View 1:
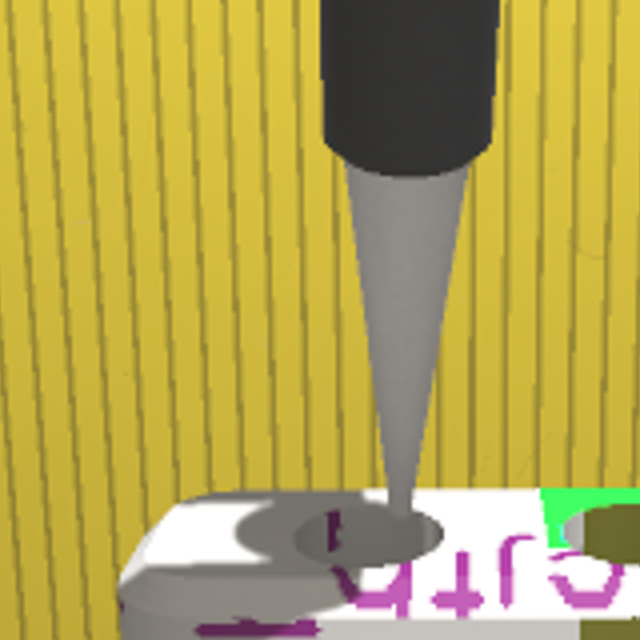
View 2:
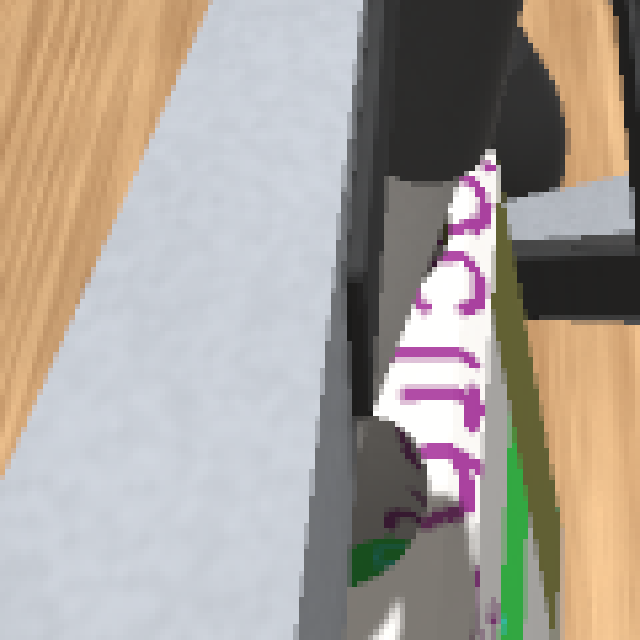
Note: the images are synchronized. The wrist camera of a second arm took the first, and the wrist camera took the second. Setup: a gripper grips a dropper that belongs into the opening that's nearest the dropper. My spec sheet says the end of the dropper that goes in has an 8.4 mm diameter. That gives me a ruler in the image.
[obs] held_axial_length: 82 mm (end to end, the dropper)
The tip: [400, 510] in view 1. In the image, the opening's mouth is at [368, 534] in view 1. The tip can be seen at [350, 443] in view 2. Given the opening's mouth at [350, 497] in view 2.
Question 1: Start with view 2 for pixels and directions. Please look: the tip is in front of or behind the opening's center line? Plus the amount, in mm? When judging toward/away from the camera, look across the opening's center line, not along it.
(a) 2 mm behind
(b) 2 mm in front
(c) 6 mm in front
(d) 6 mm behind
a
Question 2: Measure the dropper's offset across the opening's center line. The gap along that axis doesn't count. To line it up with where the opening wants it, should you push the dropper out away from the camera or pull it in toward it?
Pull in
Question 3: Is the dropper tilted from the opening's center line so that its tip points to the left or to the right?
Left
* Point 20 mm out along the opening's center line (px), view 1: [361, 287]
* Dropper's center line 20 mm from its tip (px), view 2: [391, 244]
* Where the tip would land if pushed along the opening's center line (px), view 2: [354, 461]
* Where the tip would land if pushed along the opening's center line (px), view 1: [400, 534]
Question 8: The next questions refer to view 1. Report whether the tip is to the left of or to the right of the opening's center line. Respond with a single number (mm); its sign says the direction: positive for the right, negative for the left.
3
